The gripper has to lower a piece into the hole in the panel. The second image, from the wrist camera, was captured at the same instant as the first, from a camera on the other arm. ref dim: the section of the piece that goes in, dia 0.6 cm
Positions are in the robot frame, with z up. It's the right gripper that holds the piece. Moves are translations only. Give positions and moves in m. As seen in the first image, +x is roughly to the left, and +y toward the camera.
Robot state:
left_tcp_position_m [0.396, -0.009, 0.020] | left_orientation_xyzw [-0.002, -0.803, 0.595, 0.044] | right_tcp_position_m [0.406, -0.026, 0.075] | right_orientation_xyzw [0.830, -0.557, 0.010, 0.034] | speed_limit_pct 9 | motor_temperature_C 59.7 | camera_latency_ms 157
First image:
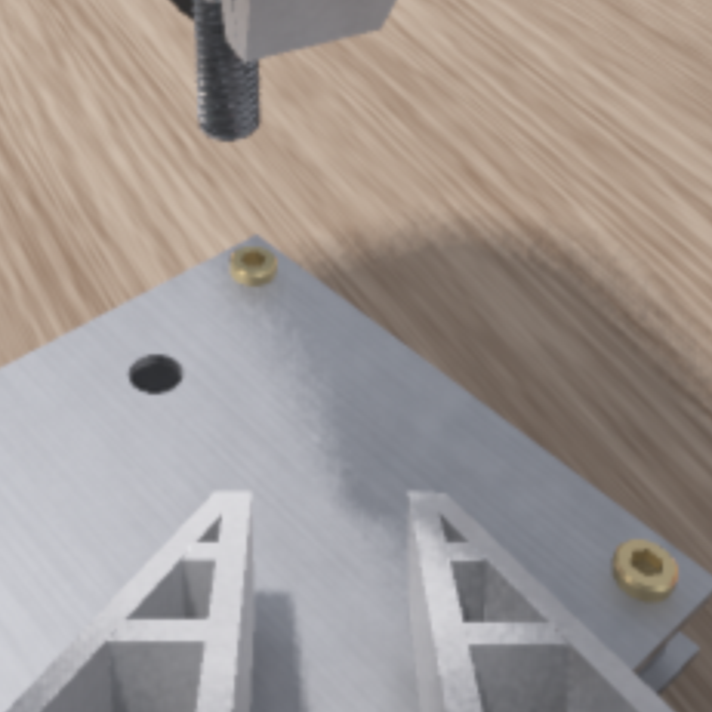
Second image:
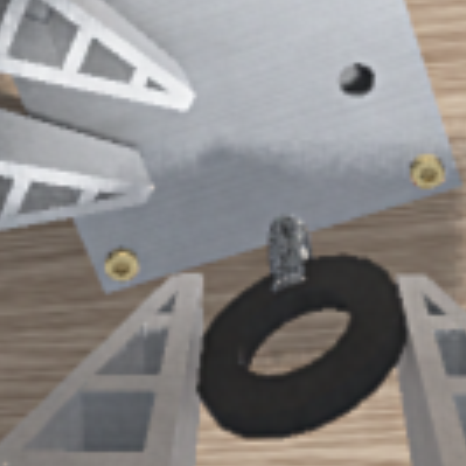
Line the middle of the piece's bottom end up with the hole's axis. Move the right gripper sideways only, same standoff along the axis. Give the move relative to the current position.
[0.008, -0.014, 0.000]
